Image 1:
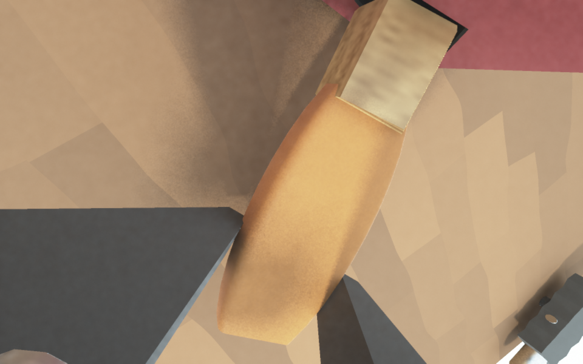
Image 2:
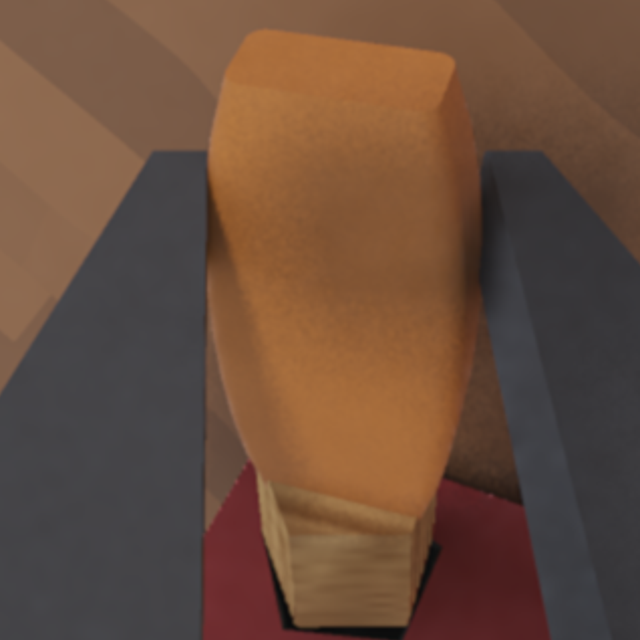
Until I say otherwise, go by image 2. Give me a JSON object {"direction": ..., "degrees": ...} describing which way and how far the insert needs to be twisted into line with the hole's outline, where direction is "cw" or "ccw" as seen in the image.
{"direction": "cw", "degrees": 7}

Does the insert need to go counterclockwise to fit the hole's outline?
No

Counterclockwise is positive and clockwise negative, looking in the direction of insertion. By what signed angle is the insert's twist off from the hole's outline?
+7°
